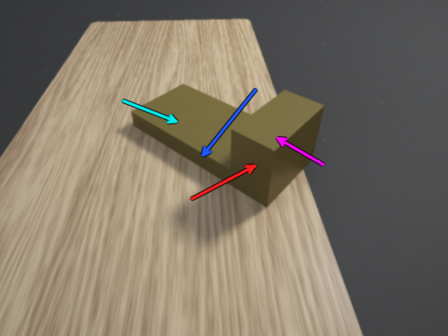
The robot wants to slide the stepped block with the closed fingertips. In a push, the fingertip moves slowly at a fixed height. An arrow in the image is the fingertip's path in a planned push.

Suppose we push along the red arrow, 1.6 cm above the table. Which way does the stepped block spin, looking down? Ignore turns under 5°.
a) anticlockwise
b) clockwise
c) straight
a
